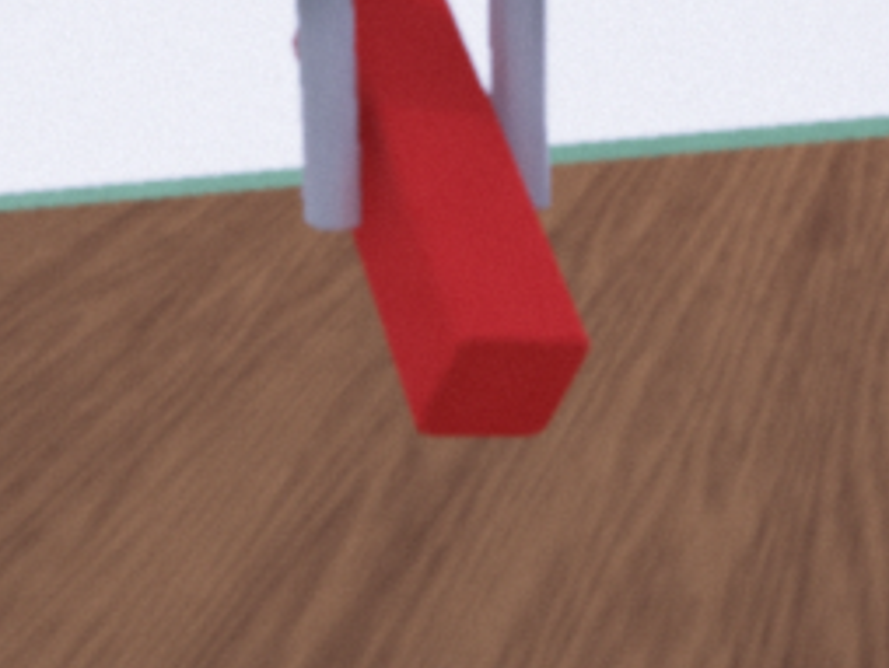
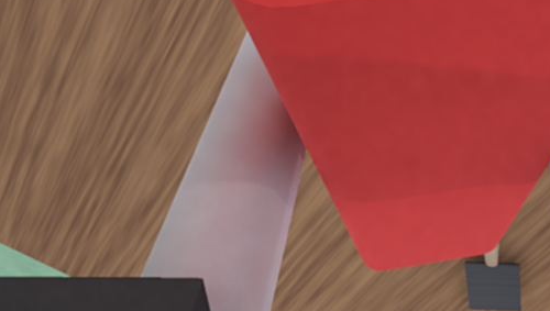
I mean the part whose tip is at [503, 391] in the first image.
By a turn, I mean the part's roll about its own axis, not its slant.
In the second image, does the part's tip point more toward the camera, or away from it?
Away
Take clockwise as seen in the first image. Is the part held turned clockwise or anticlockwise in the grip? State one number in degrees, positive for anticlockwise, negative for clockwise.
-9
